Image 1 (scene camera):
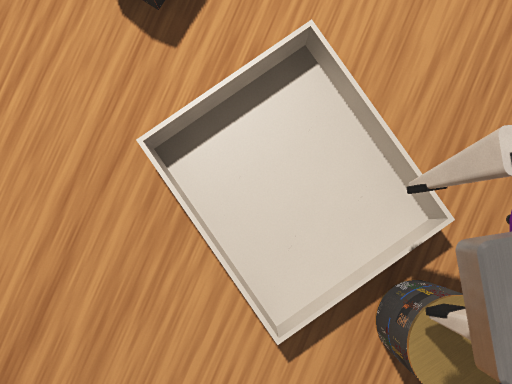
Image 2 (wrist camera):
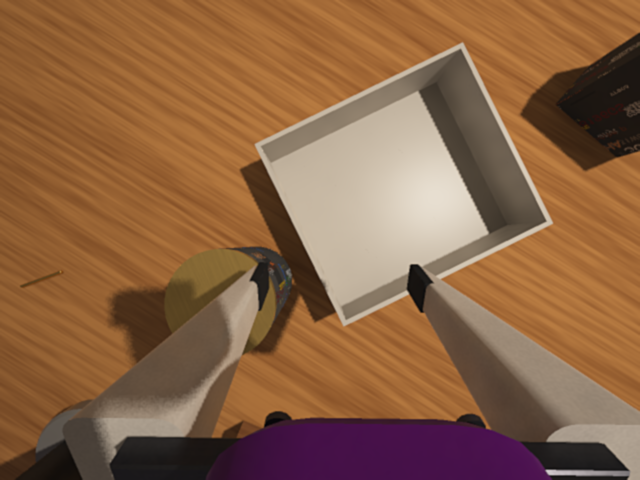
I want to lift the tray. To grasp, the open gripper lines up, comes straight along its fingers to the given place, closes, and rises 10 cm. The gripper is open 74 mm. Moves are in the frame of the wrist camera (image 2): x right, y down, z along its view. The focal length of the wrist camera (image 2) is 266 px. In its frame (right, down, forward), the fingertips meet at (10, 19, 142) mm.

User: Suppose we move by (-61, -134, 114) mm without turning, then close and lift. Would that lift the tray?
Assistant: No.

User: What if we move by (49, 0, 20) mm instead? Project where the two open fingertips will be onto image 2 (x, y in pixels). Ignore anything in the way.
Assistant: (355, 270) and (476, 272)

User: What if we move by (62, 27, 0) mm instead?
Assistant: (384, 326) and (523, 327)

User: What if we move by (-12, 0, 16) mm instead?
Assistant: (253, 271) and (377, 273)

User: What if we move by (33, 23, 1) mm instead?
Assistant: (330, 318) and (468, 319)

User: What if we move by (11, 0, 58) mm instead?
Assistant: (297, 265) and (396, 266)

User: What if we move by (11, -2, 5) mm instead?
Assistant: (291, 269) and (425, 271)

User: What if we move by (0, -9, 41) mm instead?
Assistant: (280, 254) and (388, 255)

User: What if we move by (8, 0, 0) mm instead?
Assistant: (284, 275) and (422, 277)
